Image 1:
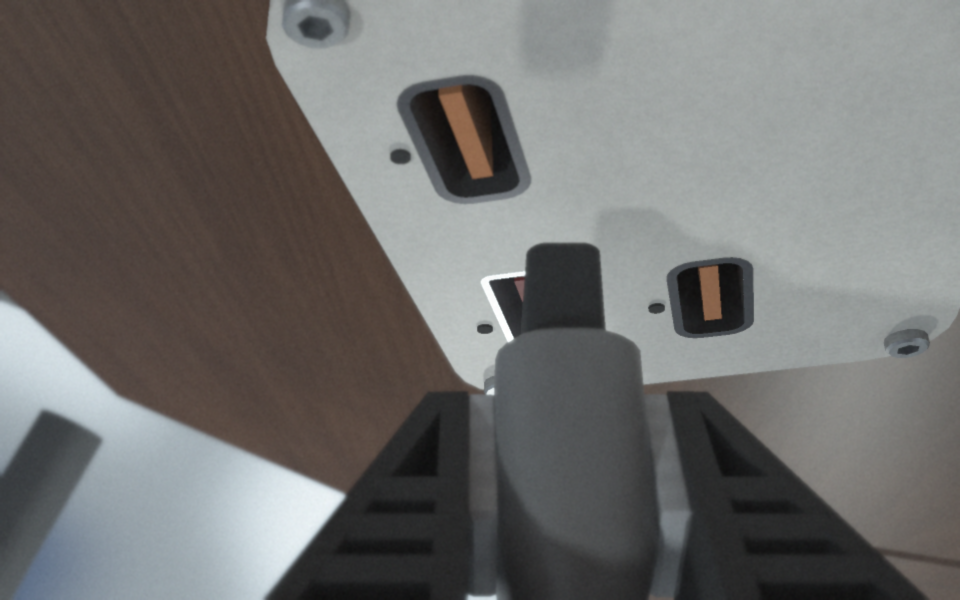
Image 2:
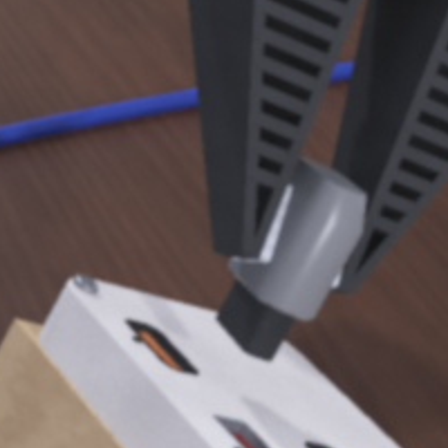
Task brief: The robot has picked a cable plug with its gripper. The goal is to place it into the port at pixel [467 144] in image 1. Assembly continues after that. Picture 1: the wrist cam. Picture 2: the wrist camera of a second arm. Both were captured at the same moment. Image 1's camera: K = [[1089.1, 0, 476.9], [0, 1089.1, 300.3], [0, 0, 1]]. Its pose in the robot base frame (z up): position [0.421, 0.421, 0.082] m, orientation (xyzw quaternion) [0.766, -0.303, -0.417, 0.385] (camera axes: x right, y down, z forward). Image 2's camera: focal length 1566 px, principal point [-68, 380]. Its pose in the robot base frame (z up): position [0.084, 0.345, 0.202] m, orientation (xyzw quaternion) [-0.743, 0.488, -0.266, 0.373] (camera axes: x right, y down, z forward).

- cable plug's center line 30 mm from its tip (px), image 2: [321, 198]
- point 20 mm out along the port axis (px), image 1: [470, 334]
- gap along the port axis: 10.1 mm
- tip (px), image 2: [242, 340]
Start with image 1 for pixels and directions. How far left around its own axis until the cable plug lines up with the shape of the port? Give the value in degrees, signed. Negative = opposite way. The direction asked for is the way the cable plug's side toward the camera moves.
13
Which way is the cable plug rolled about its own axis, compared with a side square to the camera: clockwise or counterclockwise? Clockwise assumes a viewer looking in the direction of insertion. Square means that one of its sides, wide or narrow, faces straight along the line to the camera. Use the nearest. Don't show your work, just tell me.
clockwise
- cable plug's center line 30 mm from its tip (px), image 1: [573, 595]
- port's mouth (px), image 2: [161, 346]
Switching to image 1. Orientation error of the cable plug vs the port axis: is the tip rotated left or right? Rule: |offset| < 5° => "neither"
neither
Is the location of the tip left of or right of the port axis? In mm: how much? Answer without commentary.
right, 8.2 mm
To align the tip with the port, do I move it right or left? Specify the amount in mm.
left, 8.2 mm
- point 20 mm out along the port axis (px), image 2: [212, 258]
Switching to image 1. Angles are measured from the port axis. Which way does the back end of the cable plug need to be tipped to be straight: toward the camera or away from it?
The back end needs to be tipped away from the camera.
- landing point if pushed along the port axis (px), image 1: [553, 202]
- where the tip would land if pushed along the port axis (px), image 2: [215, 384]
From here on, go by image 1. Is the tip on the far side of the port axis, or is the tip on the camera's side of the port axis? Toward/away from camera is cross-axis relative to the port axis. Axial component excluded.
far side
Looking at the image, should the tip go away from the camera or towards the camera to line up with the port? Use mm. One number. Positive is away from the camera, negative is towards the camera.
-10.1
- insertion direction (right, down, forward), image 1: [-0.02, -0.87, 0.48]
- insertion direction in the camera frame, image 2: [-0.42, 0.82, 0.38]
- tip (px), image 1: [558, 288]
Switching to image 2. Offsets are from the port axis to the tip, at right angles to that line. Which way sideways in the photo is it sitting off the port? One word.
right
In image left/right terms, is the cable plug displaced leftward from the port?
No
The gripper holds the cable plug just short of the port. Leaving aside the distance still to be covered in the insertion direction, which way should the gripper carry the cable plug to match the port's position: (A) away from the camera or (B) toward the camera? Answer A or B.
A
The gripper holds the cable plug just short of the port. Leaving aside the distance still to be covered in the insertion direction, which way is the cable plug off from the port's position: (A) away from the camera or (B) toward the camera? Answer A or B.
B
